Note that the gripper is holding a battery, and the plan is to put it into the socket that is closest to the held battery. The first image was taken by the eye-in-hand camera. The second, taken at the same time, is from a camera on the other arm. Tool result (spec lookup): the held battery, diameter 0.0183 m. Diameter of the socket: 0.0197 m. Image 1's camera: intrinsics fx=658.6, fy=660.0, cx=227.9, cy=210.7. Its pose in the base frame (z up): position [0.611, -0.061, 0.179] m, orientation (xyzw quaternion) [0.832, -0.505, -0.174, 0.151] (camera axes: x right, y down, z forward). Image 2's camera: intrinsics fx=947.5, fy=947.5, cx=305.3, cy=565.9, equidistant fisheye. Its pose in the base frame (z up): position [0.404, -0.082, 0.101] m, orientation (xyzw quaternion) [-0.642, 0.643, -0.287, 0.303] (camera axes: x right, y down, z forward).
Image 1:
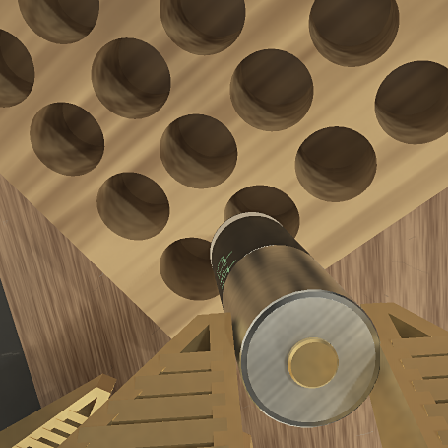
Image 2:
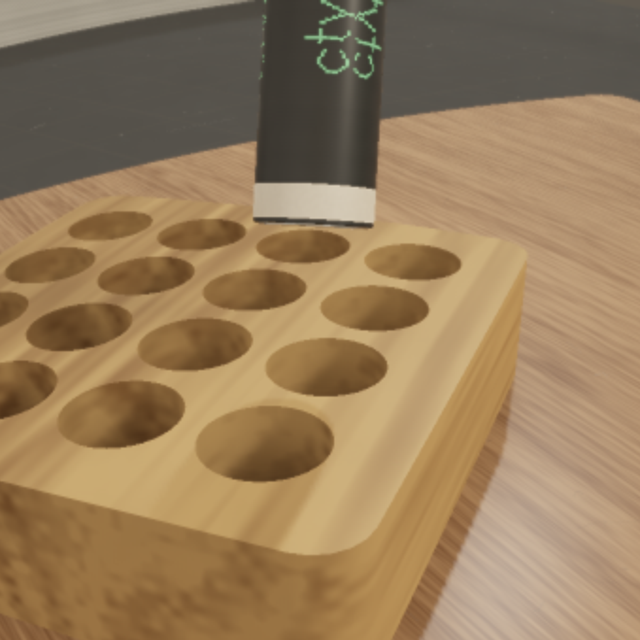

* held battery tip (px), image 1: (250, 252)
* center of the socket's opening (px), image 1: (261, 220)
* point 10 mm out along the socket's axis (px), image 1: (257, 238)
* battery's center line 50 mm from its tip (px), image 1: (290, 323)
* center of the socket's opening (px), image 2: (326, 365)
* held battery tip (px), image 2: (313, 226)
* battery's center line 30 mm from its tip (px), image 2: (323, 34)
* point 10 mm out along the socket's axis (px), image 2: (325, 309)
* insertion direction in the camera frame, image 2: [0.02, 0.76, 0.65]
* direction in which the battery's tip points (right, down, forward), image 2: [-0.05, 0.94, 0.34]
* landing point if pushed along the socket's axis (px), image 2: (315, 357)
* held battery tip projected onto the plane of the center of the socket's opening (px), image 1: (260, 208)
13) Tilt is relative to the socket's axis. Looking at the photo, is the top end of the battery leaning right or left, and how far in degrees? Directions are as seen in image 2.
Right, 4°
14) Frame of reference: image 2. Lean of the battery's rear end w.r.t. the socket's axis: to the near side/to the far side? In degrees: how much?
far side, 21°
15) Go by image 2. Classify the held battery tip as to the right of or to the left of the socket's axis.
left
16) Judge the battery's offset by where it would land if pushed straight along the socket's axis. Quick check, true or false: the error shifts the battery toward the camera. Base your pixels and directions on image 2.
False
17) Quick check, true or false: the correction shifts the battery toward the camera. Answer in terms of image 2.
True
